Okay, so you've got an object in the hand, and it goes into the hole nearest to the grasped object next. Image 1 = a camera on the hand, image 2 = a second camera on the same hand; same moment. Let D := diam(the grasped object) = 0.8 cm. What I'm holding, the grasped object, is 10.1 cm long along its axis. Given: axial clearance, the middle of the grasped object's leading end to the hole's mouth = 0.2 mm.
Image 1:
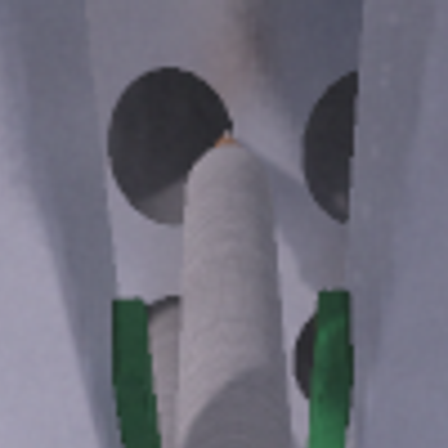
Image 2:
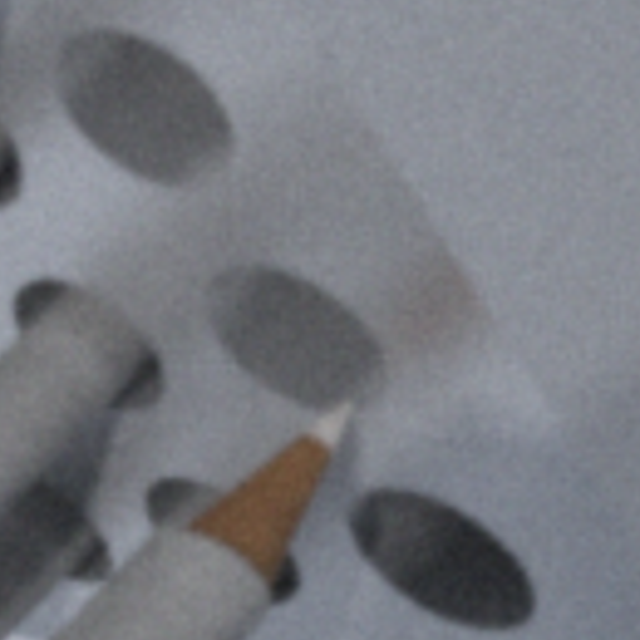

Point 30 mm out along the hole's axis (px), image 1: [154, 294]
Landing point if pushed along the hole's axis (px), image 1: [227, 136]
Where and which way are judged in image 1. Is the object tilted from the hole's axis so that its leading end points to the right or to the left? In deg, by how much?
Left, 1°
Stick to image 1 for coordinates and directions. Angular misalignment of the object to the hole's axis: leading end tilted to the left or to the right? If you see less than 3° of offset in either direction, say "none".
none
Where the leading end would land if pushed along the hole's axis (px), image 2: [350, 404]
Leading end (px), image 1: [227, 137]
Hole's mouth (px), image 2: [293, 340]
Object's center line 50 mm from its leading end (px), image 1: [232, 371]
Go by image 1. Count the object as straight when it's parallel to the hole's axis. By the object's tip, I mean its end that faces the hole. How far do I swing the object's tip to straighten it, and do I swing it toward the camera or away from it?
3°, toward the camera
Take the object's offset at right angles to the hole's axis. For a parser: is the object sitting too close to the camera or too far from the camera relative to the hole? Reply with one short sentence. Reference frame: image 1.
It is too close to the camera.
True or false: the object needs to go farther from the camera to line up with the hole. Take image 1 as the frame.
True
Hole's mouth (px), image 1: [171, 150]
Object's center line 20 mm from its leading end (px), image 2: [180, 613]
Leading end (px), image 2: [348, 406]
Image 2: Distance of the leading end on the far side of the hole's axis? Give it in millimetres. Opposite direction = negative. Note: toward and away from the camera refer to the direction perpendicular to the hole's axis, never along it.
2.1
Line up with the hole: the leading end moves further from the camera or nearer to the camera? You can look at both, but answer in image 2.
Nearer
